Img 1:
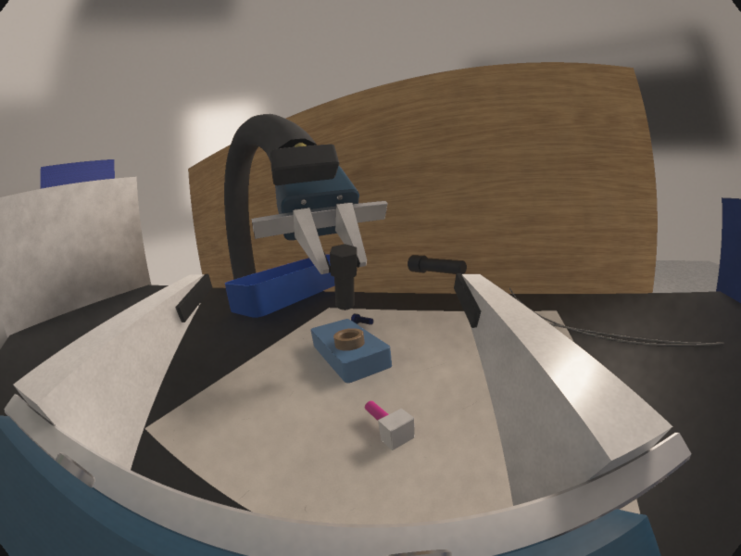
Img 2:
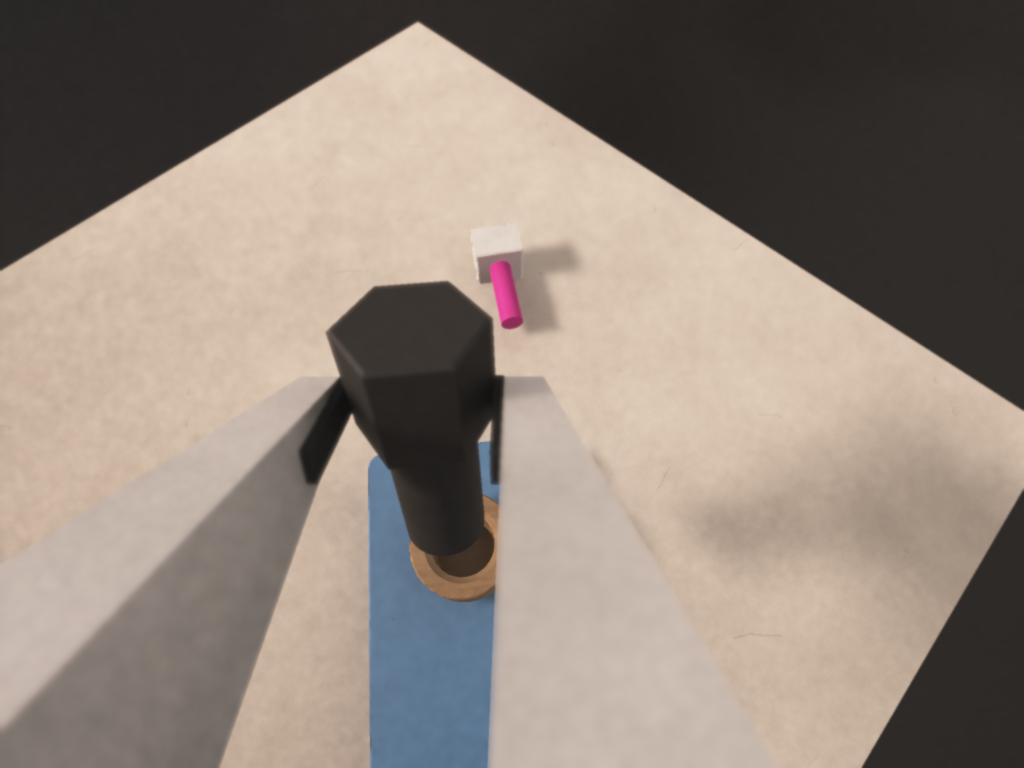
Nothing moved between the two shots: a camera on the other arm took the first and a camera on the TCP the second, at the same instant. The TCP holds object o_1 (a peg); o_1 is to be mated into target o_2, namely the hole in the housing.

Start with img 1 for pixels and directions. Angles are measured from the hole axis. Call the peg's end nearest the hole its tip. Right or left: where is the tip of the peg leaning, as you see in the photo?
left

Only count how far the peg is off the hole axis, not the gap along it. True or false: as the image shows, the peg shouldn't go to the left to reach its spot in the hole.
False

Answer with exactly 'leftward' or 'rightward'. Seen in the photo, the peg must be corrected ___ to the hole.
leftward

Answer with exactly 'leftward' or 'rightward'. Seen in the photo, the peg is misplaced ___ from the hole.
rightward

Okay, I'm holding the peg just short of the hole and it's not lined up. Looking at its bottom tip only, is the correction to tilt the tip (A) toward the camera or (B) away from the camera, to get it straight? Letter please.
A
